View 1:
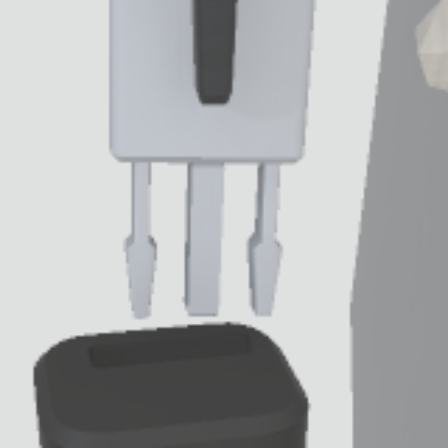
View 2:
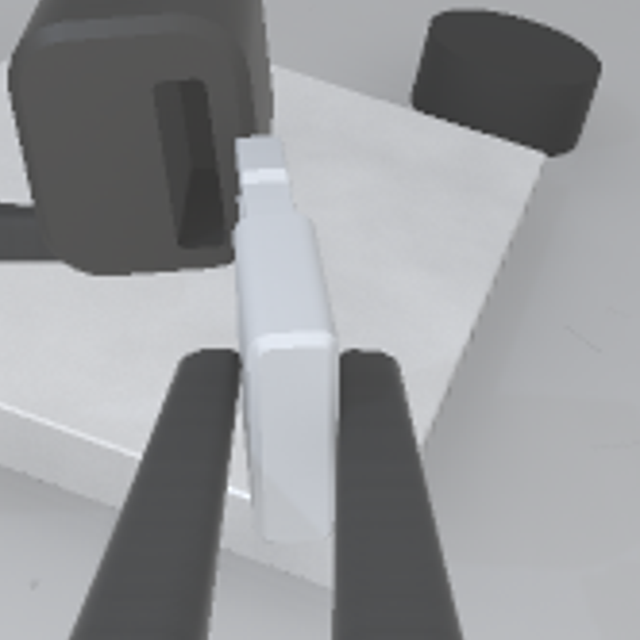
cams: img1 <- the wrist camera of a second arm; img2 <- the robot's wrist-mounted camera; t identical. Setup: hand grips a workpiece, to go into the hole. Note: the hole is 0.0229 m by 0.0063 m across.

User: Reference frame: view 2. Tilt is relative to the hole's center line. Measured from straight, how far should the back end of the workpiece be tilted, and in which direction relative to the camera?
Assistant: 2°, toward the camera

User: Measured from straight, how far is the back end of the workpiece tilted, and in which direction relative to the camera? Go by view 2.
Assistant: 2°, away from the camera

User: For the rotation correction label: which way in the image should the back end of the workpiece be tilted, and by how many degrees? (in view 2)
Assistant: Left, 6°

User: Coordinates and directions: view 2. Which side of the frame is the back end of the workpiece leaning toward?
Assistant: Right

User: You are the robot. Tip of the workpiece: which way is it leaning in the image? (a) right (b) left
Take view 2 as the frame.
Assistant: b

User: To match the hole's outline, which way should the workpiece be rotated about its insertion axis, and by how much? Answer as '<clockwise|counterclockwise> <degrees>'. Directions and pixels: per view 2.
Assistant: counterclockwise 5

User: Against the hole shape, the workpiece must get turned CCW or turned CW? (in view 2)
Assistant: CCW

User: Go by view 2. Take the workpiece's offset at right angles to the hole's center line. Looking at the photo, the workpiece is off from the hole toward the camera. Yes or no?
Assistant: No

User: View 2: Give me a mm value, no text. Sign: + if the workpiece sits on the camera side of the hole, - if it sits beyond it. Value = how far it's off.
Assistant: -3.7

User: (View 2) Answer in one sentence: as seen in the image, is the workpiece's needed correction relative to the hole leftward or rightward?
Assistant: Its needed correction is leftward.

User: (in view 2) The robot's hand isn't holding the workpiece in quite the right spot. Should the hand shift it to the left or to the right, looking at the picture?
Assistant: It should shift it to the left.
